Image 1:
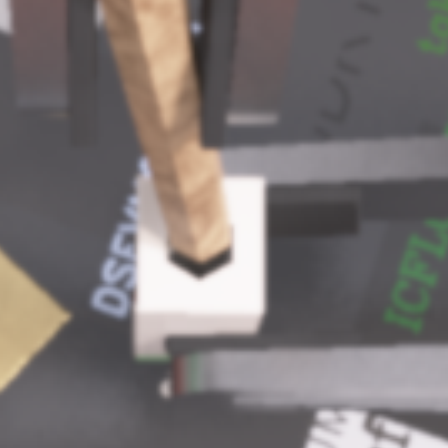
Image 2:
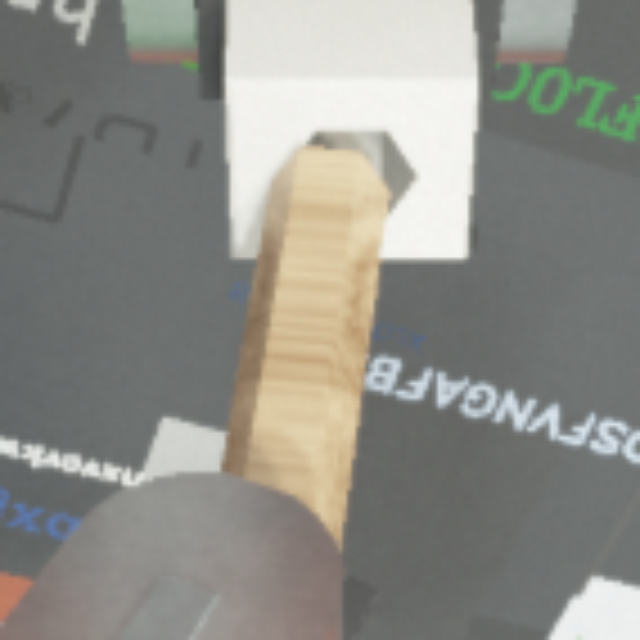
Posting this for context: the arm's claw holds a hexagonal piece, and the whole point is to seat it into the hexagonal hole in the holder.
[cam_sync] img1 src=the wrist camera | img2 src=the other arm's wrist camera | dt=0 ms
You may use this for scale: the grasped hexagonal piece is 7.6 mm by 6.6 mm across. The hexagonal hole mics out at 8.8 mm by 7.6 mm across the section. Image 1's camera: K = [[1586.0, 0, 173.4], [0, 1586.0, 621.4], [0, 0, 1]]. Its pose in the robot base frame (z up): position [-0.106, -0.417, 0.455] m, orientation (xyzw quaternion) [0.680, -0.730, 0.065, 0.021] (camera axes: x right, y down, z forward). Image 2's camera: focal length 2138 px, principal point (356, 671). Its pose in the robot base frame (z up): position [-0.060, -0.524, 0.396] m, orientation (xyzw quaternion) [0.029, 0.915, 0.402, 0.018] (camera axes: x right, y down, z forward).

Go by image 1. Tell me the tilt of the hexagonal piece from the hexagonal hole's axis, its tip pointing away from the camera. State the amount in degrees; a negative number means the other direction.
-6
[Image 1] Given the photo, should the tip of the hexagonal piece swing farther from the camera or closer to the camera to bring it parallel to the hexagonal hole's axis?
farther
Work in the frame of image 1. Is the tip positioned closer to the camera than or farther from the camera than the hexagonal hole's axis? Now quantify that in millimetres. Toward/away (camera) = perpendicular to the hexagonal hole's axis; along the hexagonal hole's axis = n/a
farther, 1 mm
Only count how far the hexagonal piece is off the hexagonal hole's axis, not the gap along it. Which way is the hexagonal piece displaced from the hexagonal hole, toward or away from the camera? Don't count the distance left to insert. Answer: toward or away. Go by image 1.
away
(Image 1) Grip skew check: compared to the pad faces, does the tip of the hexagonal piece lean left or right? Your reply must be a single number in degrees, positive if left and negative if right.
-9
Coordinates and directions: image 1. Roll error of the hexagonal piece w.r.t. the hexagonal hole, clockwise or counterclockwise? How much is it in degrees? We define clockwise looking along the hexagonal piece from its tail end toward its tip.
0 degrees
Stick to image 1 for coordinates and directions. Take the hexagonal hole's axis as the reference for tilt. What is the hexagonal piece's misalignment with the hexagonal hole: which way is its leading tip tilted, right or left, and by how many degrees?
Right, 9 degrees
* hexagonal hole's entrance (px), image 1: (200, 243)
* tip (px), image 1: (200, 229)
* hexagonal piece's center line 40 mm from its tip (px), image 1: (154, 42)
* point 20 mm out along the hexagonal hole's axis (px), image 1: (208, 187)
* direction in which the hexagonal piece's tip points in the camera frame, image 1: [0.12, 0.17, 0.98]
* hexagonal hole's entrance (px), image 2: (350, 176)
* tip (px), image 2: (330, 185)
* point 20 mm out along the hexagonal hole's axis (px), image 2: (355, 404)
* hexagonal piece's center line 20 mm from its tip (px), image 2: (289, 445)
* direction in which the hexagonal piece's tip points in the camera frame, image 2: [0.11, -0.87, 0.48]
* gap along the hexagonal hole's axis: 1 mm
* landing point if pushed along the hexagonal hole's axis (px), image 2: (330, 176)
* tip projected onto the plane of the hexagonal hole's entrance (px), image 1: (200, 232)
